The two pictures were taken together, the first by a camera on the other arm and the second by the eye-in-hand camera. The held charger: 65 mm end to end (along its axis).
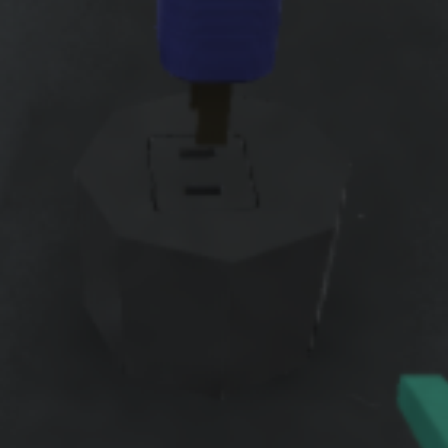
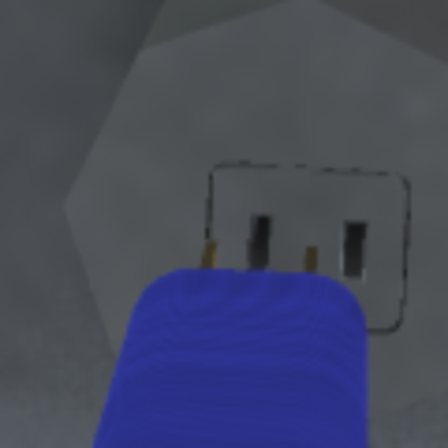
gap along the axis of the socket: 7.9 mm
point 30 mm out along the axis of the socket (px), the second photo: (286, 399)
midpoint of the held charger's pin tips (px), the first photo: (207, 126)
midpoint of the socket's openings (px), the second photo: (306, 248)
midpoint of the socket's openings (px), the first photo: (200, 170)
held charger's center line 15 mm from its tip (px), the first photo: (211, 66)
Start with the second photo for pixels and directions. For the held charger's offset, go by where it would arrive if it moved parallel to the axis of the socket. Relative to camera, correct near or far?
Far
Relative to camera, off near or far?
Near
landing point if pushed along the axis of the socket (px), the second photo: (267, 233)
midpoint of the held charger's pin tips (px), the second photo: (260, 266)
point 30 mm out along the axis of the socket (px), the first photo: (205, 48)
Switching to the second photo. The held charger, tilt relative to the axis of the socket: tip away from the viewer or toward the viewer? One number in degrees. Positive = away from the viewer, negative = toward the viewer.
1
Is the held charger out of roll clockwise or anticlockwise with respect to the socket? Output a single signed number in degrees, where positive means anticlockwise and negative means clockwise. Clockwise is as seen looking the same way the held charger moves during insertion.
0
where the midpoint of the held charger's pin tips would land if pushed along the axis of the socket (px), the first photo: (206, 155)
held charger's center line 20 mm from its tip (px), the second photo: (247, 365)
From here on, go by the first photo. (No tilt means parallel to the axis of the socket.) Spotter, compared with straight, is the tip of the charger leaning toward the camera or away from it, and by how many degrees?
Away from the camera, 2°
